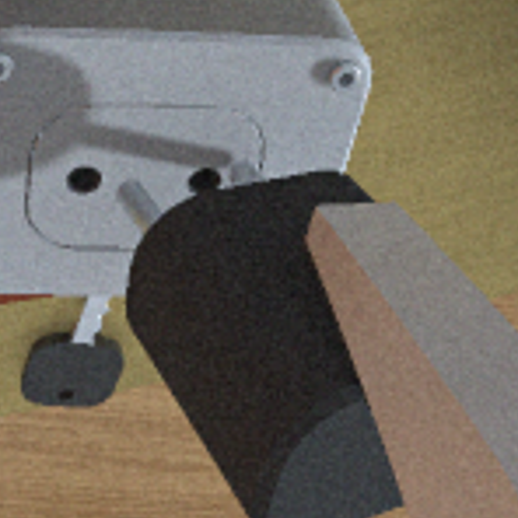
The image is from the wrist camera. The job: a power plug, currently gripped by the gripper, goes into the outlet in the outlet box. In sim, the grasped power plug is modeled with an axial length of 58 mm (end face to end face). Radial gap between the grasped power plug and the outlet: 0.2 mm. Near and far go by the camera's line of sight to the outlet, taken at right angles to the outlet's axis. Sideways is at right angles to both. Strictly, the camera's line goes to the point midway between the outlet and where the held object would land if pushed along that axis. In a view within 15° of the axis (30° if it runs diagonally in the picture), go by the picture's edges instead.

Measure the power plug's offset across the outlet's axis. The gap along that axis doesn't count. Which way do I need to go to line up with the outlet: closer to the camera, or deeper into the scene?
Deeper into the scene.
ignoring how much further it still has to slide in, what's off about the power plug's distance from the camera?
it's too close
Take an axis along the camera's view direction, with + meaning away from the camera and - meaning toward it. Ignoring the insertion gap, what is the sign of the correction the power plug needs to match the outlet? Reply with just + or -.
+
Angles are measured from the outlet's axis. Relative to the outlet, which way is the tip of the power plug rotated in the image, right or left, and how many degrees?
Left, 17 degrees
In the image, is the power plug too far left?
No
